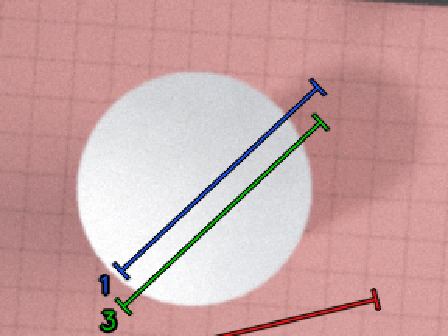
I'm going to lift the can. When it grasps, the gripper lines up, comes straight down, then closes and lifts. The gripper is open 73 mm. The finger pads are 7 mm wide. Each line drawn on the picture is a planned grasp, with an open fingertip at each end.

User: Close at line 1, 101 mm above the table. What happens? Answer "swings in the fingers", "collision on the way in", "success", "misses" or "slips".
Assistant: success
